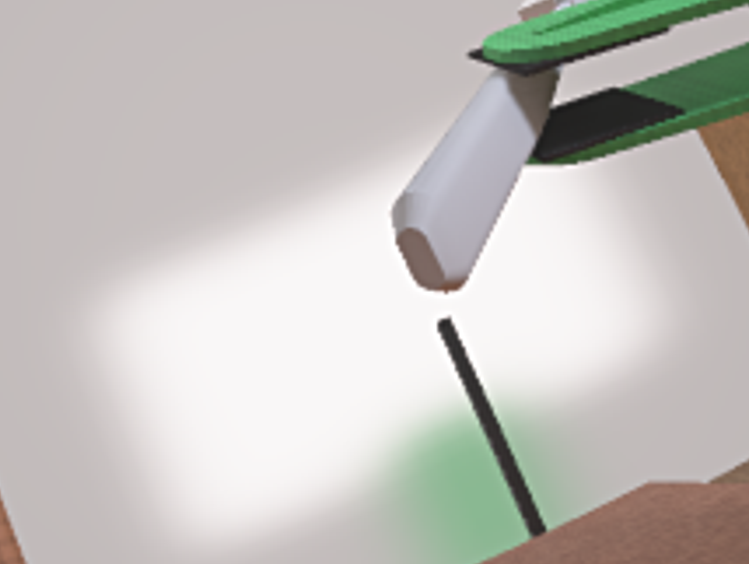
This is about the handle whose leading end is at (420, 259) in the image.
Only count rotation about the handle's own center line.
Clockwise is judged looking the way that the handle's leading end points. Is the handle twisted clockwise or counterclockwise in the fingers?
Clockwise

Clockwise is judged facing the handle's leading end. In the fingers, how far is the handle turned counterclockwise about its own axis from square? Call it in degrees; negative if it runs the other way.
13

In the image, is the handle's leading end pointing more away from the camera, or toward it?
Toward

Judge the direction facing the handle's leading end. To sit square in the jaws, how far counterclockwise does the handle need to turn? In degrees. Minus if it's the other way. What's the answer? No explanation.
-13

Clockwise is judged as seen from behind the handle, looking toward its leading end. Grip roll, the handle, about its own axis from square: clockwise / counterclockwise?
Clockwise
